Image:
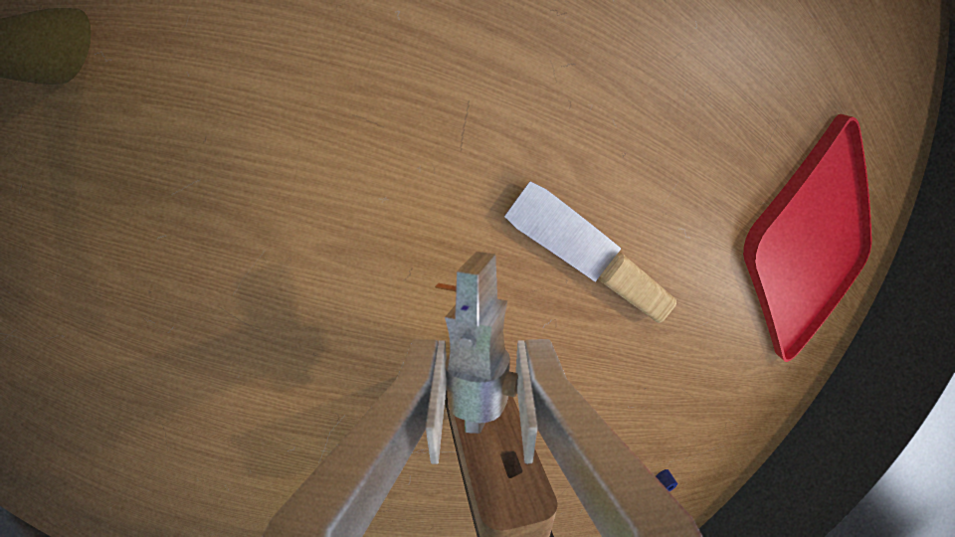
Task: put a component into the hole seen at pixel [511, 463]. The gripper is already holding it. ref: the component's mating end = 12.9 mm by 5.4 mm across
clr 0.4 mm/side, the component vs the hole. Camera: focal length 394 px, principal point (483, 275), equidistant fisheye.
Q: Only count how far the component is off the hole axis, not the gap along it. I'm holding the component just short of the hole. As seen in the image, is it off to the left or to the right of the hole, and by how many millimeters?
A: To the left, 12 mm
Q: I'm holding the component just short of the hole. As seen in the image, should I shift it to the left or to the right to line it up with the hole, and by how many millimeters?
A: To the right, 12 mm
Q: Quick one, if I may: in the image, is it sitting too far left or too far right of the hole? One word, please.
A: left
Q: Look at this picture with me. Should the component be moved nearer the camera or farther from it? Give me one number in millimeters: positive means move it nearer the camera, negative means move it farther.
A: +5 mm
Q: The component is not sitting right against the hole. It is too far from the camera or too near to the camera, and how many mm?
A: Too far from the camera, by 5 mm.
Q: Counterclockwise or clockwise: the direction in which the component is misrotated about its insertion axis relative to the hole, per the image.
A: clockwise
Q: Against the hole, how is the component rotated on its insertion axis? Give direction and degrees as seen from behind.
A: Clockwise 33°
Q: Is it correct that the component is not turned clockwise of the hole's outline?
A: No
